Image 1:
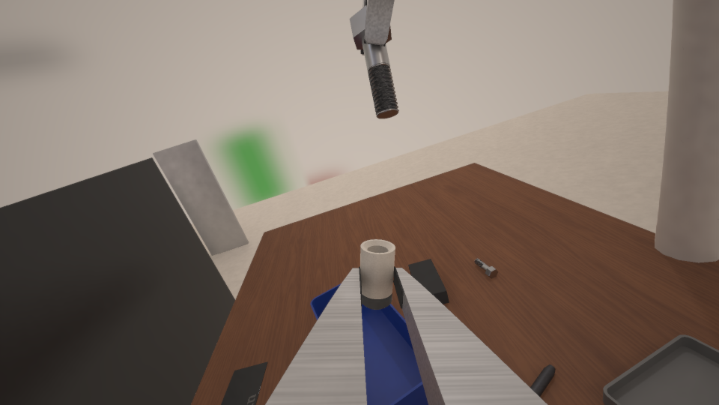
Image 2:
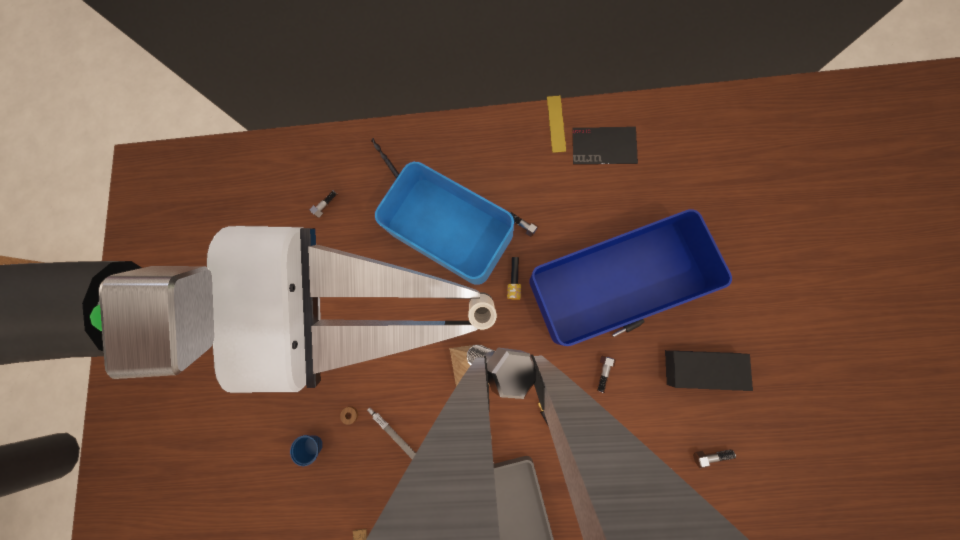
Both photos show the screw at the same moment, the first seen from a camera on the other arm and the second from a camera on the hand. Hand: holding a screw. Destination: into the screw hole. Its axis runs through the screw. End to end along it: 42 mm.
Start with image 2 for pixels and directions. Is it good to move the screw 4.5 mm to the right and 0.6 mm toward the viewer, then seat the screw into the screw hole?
Not yet. Tilt the screw's rear end 19 deg to the left and 10 deg away from the viewer, pivoting on its leading end. Then make that move, and guide it straight in.
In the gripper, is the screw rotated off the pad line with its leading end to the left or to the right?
Left
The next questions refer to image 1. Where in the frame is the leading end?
[387, 114]
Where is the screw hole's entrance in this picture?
[377, 246]
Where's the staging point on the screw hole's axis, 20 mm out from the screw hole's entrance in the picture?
[379, 207]
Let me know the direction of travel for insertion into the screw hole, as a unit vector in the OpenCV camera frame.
[-0.03, 0.96, 0.27]
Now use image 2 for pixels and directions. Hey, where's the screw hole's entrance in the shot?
[482, 315]
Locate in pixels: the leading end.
[476, 355]
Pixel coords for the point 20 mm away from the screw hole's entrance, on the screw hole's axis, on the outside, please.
[483, 325]
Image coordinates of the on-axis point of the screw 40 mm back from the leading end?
[514, 374]
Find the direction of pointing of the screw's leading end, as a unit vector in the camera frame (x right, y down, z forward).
[-0.33, 0.05, 0.94]
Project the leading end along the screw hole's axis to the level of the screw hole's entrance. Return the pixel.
[475, 317]
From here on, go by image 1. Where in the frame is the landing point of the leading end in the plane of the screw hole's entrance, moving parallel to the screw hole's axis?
[380, 250]
